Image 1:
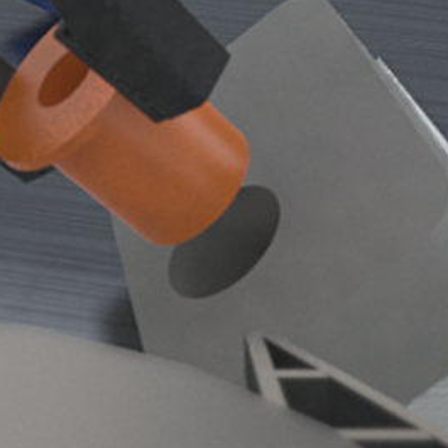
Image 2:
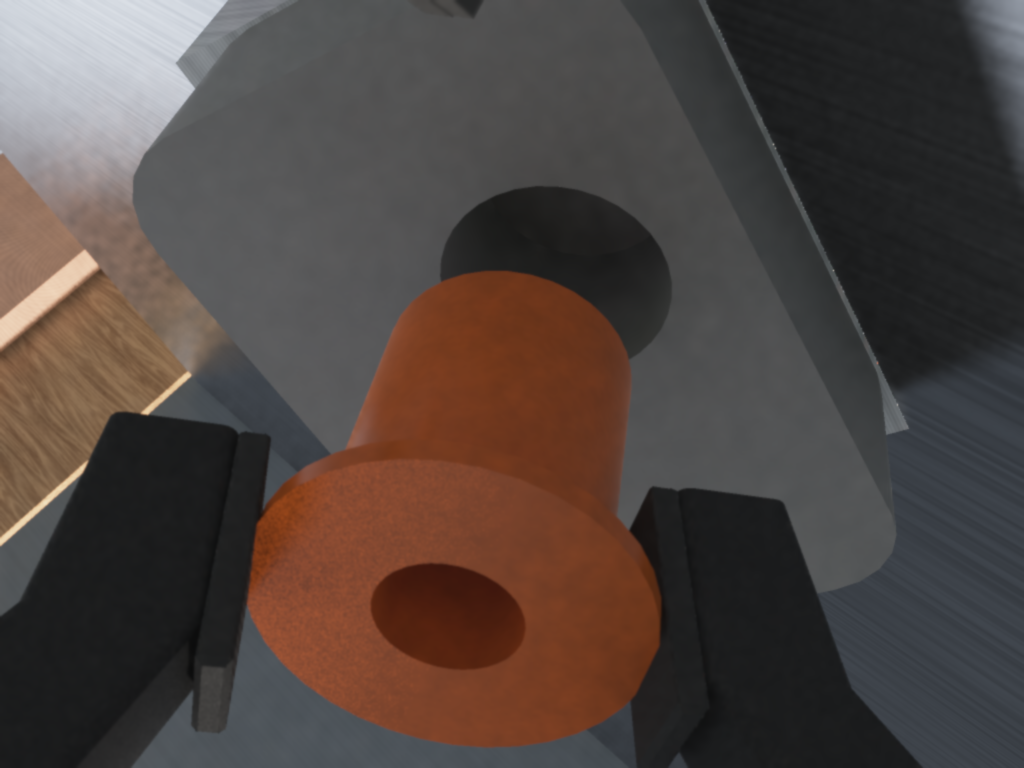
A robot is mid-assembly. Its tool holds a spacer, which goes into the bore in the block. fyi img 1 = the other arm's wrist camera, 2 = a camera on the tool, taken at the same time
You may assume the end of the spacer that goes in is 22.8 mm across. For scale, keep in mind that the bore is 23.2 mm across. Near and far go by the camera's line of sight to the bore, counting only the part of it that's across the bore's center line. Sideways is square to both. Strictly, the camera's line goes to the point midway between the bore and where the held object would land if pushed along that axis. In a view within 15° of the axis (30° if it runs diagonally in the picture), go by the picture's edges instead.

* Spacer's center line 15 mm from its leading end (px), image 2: (480, 485)
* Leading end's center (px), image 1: (192, 185)
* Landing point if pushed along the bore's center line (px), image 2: (528, 296)
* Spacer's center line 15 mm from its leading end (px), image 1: (130, 131)
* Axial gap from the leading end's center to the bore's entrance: 12.1 mm
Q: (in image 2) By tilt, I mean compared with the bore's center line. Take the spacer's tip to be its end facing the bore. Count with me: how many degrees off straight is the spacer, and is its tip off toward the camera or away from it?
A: 4 degrees, away from the camera.
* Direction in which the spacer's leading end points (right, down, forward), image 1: [0.64, 0.53, 0.56]
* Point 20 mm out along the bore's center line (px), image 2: (522, 424)
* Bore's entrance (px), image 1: (222, 240)
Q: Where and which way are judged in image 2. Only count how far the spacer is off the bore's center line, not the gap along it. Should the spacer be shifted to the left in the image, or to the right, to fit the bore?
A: It should be shifted to the right.
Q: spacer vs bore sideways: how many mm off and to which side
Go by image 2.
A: 2.3 mm, left
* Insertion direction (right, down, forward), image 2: [0.16, -0.66, 0.74]
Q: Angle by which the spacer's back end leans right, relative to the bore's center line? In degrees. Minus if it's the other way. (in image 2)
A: 0
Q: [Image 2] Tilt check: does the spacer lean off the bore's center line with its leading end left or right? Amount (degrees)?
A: 0°
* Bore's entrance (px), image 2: (554, 286)
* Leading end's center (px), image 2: (508, 375)
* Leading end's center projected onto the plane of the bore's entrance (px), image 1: (237, 229)
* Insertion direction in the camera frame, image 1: [0.62, 0.58, 0.53]
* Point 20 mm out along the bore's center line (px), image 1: (147, 167)
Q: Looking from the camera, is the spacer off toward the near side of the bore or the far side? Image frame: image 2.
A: Far side
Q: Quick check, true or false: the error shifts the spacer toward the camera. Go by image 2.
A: False
